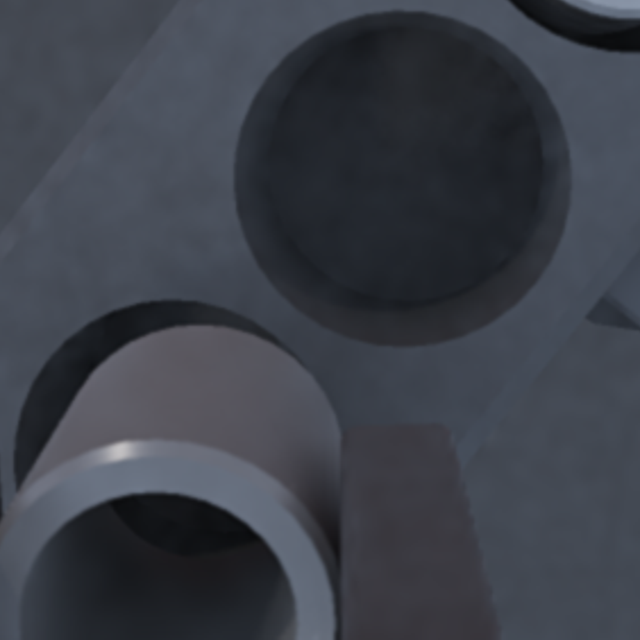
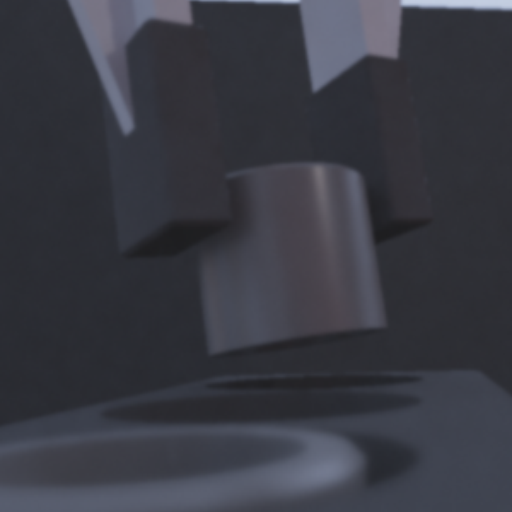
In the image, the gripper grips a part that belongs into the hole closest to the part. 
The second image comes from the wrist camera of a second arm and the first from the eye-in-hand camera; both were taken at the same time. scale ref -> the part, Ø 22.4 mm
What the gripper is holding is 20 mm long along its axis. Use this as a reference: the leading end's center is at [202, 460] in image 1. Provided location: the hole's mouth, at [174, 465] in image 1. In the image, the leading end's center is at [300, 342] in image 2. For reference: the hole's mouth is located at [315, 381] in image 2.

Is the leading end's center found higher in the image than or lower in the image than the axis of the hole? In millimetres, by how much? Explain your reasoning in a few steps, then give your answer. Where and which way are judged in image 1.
Leading end at [202, 460], hole at [174, 465]
Gap along the axis ≈ 5.1 mm
Pushed straight in, it lands at [215, 439]
Its miss has a component of 27.1 px up in the image
Scale that way ≈ 11.82 px/mm
Offset = 27.1 / 11.82 = 2.3 mm
Final answer: Higher, 2.3 mm

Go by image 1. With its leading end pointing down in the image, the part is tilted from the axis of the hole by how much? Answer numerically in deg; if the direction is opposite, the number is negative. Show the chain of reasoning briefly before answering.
Leading end at [202, 460]
20 mm back along its center line: [159, 619]
If it were straight, that would be at [131, 578]
The difference has a component of 42.0 px down in the image
At about 16.69 px/mm, that's 42.0 / 16.69 = 2.5 mm
Its rear end leans asin(2.5 / 20) = 7° that way, so its leading end points up in the image
Final answer: -7

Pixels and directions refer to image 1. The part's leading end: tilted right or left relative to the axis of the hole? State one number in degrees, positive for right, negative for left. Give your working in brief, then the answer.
Leading end at [202, 460]
20 mm back along its center line: [159, 619]
If it were straight, that would be at [131, 578]
The difference has a component of 27.2 px right
At about 16.42 px/mm, that's 27.2 / 16.42 = 1.7 mm
Its rear end leans asin(1.7 / 20) = 5° that way, so its leading end points left
Final answer: -5
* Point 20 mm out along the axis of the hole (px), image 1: [100, 574]
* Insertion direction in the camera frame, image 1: [0.08, 0.00, 1.00]
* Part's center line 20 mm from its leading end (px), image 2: [278, 190]
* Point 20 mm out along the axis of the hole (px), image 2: [314, 229]
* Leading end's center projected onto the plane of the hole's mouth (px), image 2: [300, 383]
